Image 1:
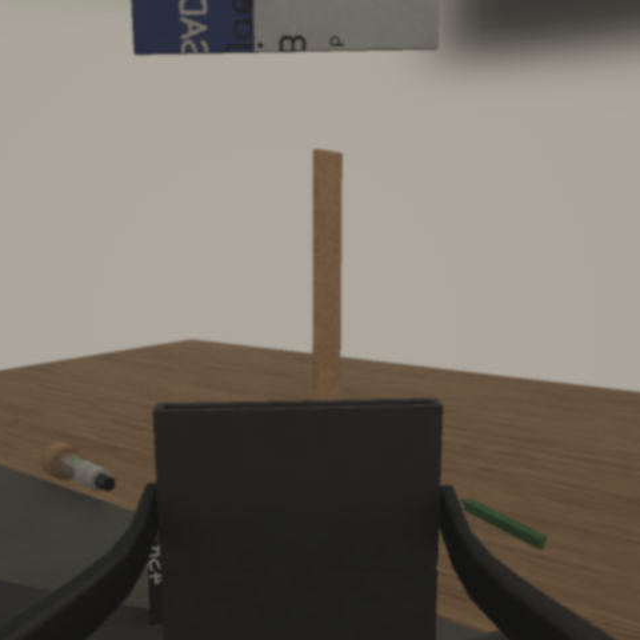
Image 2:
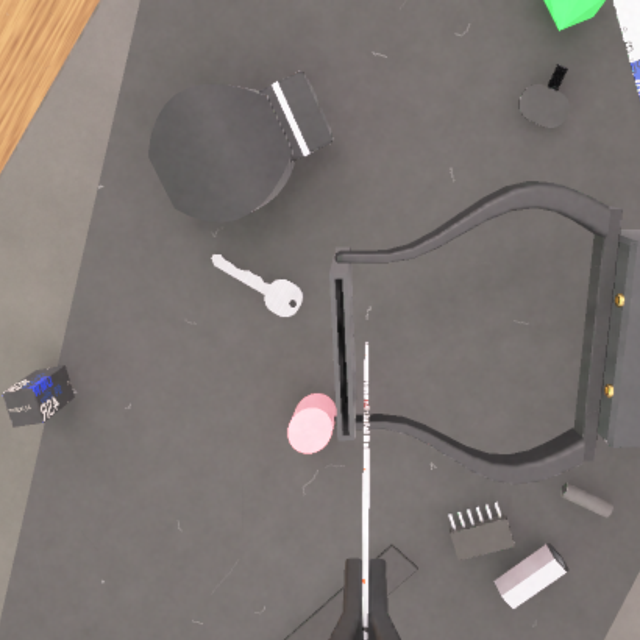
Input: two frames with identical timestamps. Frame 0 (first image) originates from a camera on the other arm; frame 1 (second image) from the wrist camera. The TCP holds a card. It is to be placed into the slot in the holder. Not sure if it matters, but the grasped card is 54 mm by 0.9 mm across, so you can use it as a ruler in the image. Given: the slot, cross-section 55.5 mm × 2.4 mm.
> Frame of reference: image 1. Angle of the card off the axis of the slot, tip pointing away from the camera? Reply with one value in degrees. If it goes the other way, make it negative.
0
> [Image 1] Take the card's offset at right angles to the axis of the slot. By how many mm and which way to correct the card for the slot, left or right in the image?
1.8 mm right
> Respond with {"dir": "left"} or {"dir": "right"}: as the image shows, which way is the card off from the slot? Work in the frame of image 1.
{"dir": "left"}
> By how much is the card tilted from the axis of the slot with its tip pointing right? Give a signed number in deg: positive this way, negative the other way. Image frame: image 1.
0
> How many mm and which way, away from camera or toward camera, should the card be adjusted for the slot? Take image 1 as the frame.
8.3 mm away from the camera.
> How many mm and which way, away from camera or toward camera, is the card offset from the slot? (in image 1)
8.3 mm toward the camera.
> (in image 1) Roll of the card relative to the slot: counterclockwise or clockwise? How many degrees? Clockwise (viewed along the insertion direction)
Clockwise, 2 deg
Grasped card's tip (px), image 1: (285, 52)
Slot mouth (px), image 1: (297, 404)
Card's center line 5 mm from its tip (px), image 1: (284, 22)
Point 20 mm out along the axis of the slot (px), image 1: (296, 309)
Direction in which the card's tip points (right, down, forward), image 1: [0.01, 0.98, 0.19]
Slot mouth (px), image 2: (342, 360)
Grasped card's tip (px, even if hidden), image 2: (366, 441)
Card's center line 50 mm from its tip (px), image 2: (365, 534)
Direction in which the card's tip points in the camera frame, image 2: [0.02, -0.32, 0.95]
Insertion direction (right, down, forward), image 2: [0.02, -0.32, 0.95]
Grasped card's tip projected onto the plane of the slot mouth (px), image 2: (366, 365)
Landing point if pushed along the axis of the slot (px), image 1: (288, 416)
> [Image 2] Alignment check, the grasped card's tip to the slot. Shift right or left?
Left
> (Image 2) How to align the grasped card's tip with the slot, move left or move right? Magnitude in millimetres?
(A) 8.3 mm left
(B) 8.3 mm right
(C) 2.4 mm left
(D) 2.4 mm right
A
